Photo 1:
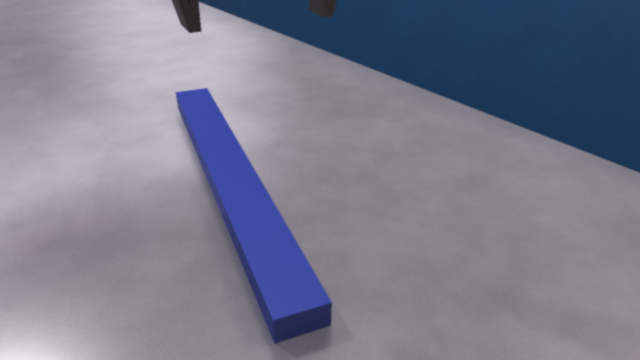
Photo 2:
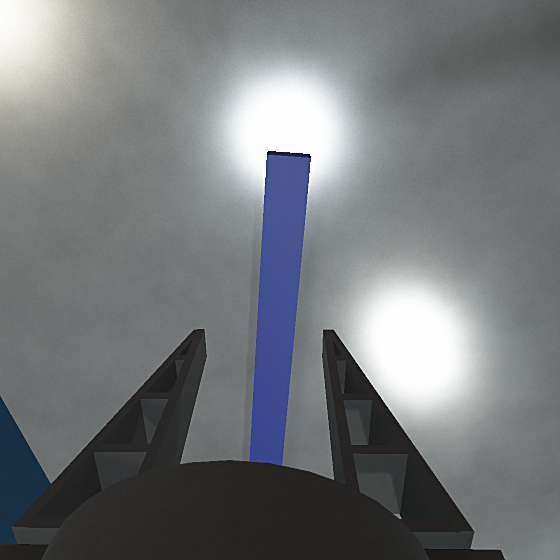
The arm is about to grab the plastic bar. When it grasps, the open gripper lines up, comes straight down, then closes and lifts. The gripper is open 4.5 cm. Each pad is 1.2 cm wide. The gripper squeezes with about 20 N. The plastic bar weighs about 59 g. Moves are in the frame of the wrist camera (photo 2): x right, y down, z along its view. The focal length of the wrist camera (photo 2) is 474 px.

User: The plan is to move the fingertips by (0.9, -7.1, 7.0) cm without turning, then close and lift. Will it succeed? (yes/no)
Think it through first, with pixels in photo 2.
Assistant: Open fingertips: (242, 193) and (327, 192)
Their height above the table: 0.9 cm
Way in: clear.
The fingers overlap it by 0.3 cm from their tips.
Width at the pads: 2.3 cm
Once gripped, the pads press on it head-on.
Weight: about 59 g
Center of mass: (274, 340), 9.4 cm horizontally from the middle of where it's gripped
The pads can hold that.
Answer: yes

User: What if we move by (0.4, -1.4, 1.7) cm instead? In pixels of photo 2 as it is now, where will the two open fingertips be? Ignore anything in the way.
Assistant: (221, 305) and (328, 305)

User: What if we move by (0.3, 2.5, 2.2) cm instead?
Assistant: (219, 393) and (324, 394)

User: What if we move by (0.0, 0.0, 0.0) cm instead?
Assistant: (205, 343) and (322, 343)

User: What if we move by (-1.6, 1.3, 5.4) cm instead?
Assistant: (191, 355) and (281, 355)

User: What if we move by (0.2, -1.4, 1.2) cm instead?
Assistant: (215, 305) and (325, 305)

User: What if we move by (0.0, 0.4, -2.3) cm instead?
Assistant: (195, 363) and (329, 363)

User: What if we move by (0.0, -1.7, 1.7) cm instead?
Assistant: (212, 297) and (319, 297)

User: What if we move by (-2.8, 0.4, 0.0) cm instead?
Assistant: (132, 352) and (248, 353)
